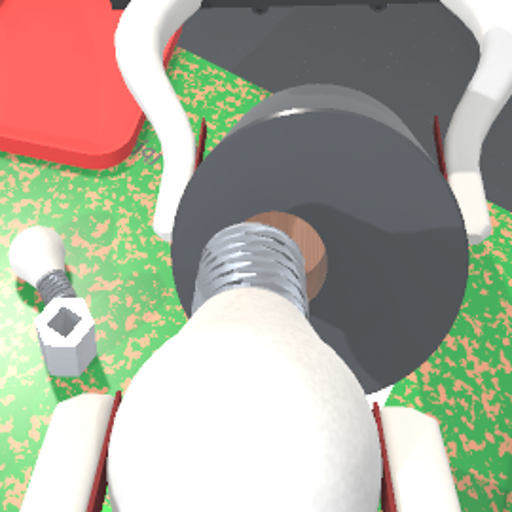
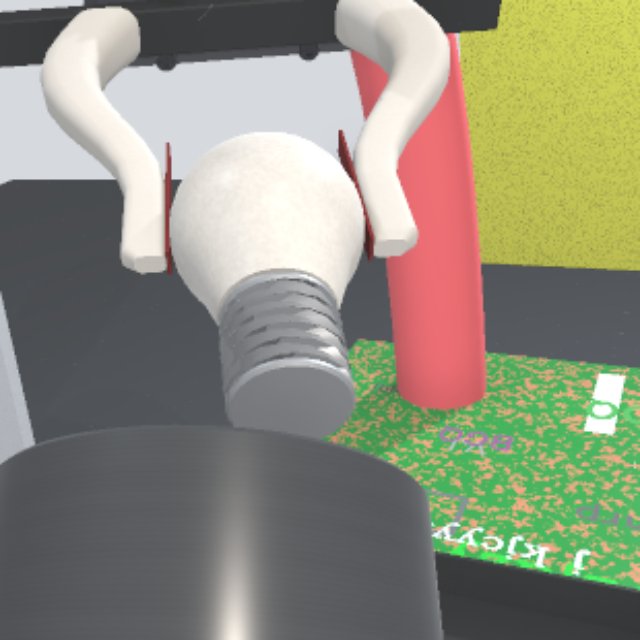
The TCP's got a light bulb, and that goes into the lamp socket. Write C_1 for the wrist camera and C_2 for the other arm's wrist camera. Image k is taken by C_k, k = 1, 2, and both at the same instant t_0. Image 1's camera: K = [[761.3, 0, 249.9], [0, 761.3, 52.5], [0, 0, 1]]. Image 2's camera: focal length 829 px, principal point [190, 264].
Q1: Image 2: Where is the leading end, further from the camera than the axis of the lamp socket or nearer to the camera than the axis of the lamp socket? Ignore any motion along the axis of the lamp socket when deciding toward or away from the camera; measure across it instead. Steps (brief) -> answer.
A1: Image 2: leading end at [291, 408], lamp socket at [265, 506]
Image 1: leading end at [251, 265], lamp socket at [275, 262]
Let g be the gap along the axis, d the offset away from image 2's camera, and s the offset to the right in image 2
s ≈ 3.2 mm
In image 2 it looks 11.9 mm out along the axis: 0.96 g - 0.27 d = 11.9
In image 1 it looks 1.3 mm out along the axis: 0.31 g + 0.94 d + 0.14 s = 1.3
Solving: g = 11.6 mm, d = -2.9 mm
Final answer: Nearer

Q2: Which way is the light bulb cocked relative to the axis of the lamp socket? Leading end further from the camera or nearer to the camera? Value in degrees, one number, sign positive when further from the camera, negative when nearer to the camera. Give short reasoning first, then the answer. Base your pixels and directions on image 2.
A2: Leading end at [291, 408]
50 mm back along its center line: [258, 179]
If it were straight, that would be at [285, 108]
The difference has a component of 58.6 px further from the camera
At about 3.97 px/mm, that's 58.6 / 3.97 = 14.8 mm
Its tail end leans asin(14.8 / 50) = 17° that way, so its leading end points nearer to the camera
Final answer: -17

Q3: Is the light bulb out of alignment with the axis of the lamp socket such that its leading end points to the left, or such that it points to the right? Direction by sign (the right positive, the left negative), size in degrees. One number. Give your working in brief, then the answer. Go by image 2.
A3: Leading end at [291, 408]
50 mm back along its center line: [258, 179]
If it were straight, that would be at [285, 108]
The difference has a component of 28.1 px to the left
At about 6.13 px/mm, that's 28.1 / 6.13 = 4.6 mm
Its tail end leans asin(4.6 / 50) = 5° that way, so its leading end points to the right
Final answer: 5

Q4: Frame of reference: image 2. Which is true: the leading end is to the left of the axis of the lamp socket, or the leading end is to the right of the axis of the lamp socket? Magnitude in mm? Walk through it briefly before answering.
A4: Leading end at [291, 408], lamp socket at [265, 506]
Gap along the axis ≈ 11.5 mm
Pushed straight in, it lands at [292, 500]
Its miss has a component of 27.1 px to the right
Scale that way ≈ 8.43 px/mm
Offset = 27.1 / 8.43 = 3.2 mm
Final answer: Right, 3.2 mm
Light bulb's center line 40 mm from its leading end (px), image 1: [243, 487]
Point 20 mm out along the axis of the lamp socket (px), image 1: [266, 305]
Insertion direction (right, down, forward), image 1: [0.10, -0.04, 0.99]
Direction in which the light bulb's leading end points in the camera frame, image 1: [0.02, -0.34, 0.94]
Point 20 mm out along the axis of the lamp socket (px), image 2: [265, 356]
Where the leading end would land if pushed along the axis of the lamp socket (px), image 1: [258, 244]

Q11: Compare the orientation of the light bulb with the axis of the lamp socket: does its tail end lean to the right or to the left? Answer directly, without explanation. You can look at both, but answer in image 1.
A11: Right
